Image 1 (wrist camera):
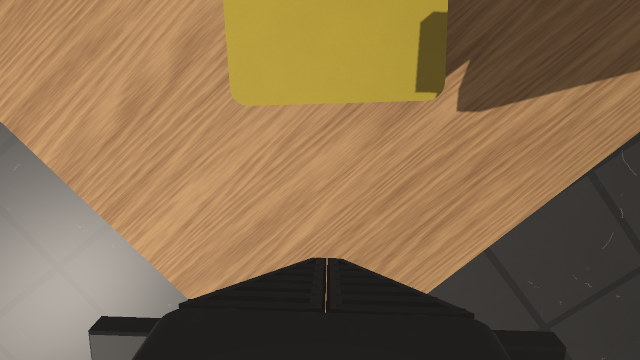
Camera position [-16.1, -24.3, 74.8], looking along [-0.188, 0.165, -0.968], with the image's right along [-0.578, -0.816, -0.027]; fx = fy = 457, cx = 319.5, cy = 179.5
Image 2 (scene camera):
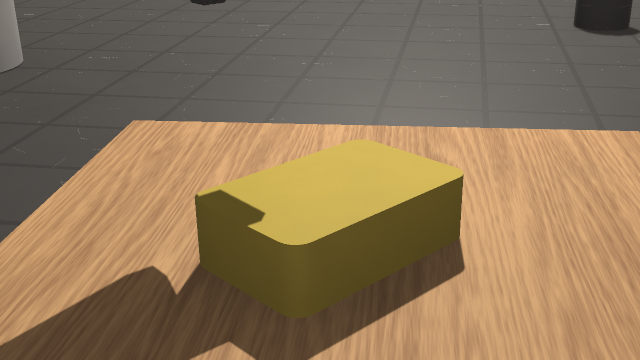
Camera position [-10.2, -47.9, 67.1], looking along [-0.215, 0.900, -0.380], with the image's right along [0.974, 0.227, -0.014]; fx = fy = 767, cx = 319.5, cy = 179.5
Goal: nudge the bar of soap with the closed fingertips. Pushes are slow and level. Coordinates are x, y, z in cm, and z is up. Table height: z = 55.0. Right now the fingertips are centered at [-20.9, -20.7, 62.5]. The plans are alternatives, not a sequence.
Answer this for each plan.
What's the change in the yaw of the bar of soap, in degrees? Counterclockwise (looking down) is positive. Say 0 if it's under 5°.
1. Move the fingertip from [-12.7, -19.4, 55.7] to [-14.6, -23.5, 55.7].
0
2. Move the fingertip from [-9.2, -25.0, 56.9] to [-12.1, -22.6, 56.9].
17
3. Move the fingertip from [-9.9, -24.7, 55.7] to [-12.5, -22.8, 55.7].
22
